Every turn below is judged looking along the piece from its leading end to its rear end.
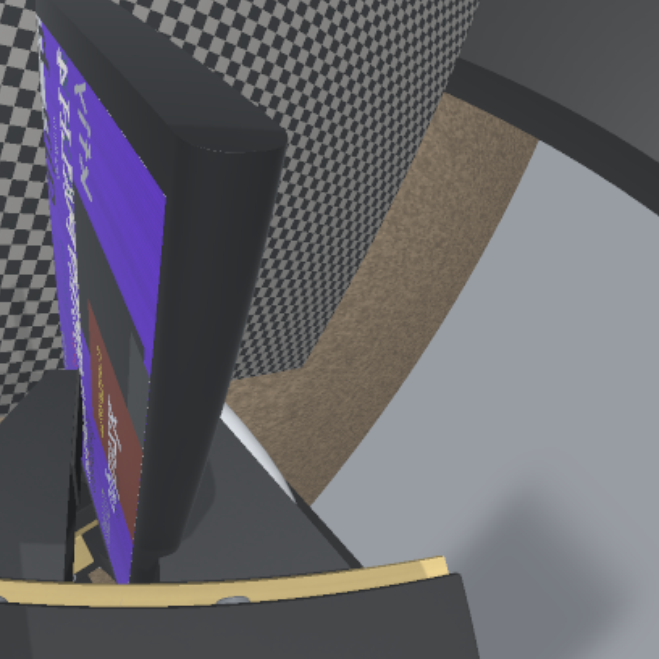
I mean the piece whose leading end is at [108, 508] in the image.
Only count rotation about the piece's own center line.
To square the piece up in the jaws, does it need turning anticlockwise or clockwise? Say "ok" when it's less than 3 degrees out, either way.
Anticlockwise
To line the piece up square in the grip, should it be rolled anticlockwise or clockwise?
Anticlockwise
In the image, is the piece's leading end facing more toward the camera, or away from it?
Away
